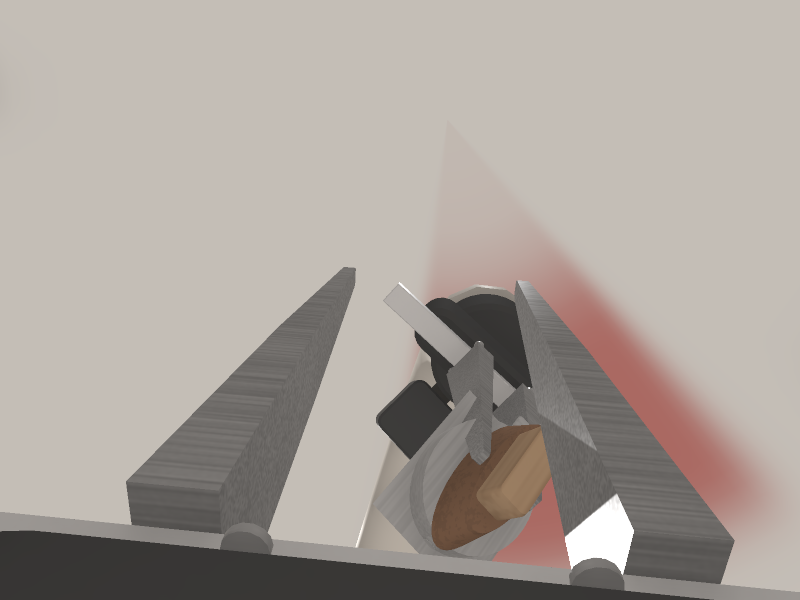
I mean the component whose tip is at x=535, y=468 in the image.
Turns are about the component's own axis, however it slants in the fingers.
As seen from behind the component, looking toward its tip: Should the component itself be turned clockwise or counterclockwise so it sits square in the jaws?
clockwise
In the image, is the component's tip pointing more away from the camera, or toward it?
toward
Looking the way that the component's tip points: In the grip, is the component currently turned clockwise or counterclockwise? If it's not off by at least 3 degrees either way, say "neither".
counterclockwise
